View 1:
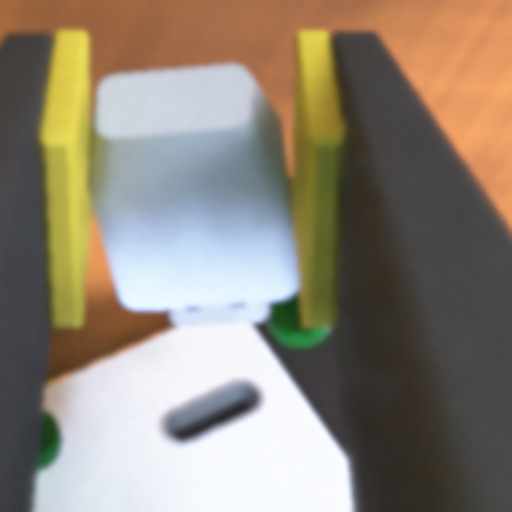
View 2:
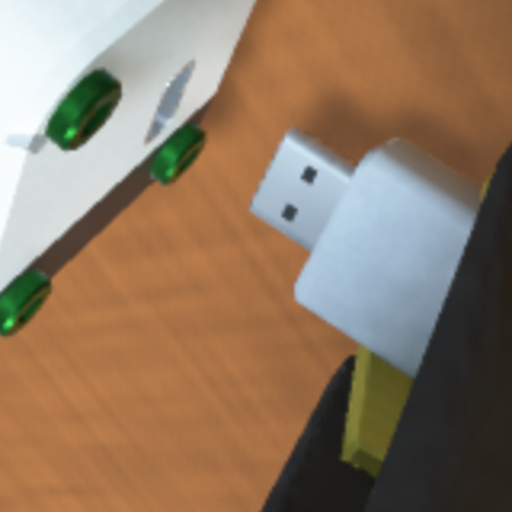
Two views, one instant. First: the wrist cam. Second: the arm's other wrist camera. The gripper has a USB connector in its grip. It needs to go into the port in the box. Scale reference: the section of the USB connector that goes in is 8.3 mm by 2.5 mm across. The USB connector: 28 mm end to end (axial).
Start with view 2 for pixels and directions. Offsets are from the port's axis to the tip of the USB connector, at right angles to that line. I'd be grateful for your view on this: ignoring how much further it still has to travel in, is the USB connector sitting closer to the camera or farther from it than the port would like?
farther
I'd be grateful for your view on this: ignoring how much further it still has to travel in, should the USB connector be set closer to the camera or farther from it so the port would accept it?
closer
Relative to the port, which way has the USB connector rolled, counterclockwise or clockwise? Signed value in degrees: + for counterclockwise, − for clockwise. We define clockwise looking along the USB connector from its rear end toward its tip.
-29
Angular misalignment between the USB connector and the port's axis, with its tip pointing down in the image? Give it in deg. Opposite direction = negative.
5
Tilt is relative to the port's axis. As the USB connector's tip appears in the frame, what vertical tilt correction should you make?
Tip tilted up
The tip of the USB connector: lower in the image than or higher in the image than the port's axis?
higher
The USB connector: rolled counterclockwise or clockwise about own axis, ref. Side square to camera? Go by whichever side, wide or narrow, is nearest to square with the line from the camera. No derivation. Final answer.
counterclockwise
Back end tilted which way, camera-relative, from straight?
Toward the camera.
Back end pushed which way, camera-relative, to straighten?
Away from the camera.
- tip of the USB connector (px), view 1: (220, 313)
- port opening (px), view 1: (212, 412)
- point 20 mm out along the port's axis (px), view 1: (213, 266)
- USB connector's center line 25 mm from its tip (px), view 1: (179, 128)
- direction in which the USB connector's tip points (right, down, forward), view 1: [0.15, 0.66, 0.73]
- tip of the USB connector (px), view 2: (271, 167)
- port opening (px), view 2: (168, 103)
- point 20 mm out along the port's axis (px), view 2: (370, 263)
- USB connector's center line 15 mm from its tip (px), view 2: (427, 270)
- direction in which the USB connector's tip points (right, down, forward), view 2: [-0.83, -0.54, 0.14]
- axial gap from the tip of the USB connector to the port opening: 9 mm
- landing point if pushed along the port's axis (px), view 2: (185, 99)
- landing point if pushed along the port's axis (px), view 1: (219, 375)
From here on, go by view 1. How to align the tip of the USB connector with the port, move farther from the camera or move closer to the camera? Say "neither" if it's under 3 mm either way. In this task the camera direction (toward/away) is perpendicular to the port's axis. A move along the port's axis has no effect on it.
closer
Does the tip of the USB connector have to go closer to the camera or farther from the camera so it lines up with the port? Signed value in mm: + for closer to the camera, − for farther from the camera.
4
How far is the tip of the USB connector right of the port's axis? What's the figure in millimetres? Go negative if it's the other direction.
1
